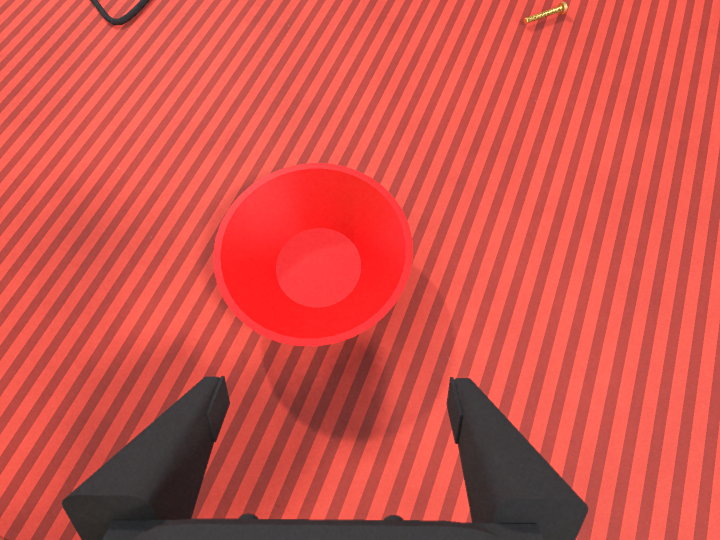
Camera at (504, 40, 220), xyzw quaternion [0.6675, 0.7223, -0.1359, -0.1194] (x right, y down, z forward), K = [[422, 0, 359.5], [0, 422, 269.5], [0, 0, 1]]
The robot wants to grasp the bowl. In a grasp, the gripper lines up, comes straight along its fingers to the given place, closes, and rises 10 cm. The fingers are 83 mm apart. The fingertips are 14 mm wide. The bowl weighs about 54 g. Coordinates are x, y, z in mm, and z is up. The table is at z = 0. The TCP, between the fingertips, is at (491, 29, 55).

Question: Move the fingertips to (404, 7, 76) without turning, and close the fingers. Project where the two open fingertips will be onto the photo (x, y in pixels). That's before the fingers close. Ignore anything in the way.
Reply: (199, 161) and (403, 161)

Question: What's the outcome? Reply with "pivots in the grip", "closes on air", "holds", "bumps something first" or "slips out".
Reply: closes on air

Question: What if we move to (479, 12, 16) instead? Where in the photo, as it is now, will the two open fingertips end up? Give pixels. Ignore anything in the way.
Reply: (221, 367) and (396, 368)

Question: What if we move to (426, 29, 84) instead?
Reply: (238, 200) and (463, 200)

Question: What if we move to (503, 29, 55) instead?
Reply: (221, 423) and (447, 424)

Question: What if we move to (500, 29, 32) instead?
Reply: (240, 416) and (437, 417)
